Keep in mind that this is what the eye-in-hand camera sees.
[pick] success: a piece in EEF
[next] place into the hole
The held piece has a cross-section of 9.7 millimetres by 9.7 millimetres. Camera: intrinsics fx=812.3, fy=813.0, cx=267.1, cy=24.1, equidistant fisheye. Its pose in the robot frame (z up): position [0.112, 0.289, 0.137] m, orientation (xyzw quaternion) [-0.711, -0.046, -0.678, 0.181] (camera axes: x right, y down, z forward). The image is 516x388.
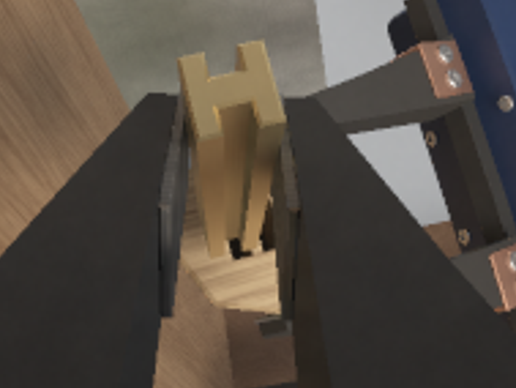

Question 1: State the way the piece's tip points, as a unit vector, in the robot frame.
[0.99, -0.09, -0.15]
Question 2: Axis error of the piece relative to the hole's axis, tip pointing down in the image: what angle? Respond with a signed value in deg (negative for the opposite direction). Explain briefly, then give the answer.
Tip at (227, 231)
50 mm back along its center line: (228, 169)
If it were straight, that would be at (235, 200)
The difference has a component of 30.6 px up in the image
At about 6.81 px/mm, that's 30.6 / 6.81 = 4.5 mm
Its rear end leans asin(4.5 / 50) = 5° that way, so its tip points down in the image
Final answer: 5
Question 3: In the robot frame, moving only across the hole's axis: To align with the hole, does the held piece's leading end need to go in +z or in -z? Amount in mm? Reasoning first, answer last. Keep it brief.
Move right ≈ 5.2 mm, along [0.15, -0.18, 0.97]
Move down in the image ≈ -1.2 mm, along [-0.03, -0.98, -0.18]
z: 5.2 × 0.97 + -1.2 × -0.18 = 5.3 mm
Final answer: 5.3 mm +z
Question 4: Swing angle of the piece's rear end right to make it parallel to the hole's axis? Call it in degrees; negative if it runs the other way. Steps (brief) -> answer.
Tip at (227, 231)
50 mm back along its center line: (228, 169)
If it were straight, that would be at (235, 200)
The difference has a component of 7.3 px left
At about 6.92 px/mm, that's 7.3 / 6.92 = 1.1 mm
Its rear end leans asin(1.1 / 50) = 1° that way, so its tip points right
Final answer: 1
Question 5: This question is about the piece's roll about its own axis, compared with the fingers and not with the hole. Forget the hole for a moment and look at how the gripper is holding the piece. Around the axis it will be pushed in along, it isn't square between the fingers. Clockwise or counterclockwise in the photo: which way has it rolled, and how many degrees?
counterclockwise, 15 degrees
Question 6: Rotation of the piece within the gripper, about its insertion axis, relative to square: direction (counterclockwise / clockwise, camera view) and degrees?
counterclockwise, 15°
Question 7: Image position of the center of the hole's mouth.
(251, 229)
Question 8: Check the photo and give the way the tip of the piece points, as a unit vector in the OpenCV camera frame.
[-0.05, 0.42, 0.91]
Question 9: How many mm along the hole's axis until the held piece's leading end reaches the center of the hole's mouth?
Unclear from nearly end-on: probably 0 to 15 mm. A side view would settle it.
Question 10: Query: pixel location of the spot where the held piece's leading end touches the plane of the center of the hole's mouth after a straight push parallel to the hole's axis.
(226, 234)
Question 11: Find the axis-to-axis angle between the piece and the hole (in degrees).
5
